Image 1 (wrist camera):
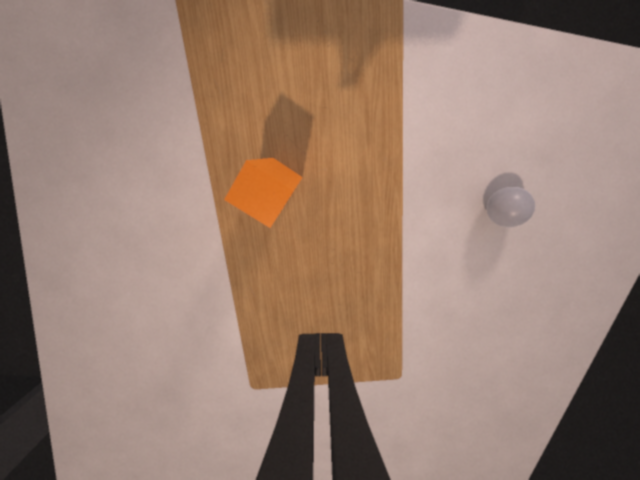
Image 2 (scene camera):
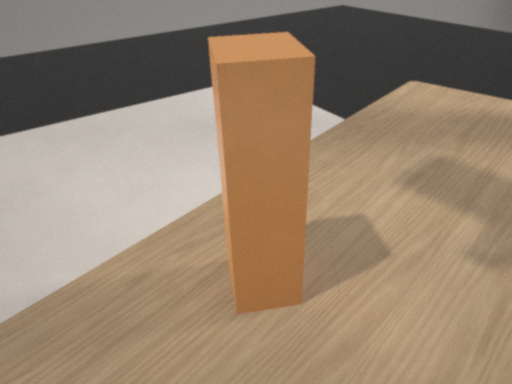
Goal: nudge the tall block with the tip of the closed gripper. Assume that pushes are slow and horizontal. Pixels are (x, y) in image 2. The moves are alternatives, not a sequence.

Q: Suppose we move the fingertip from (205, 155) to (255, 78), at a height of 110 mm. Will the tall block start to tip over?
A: Yes

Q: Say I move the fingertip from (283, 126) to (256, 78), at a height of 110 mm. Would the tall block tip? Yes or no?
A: Yes
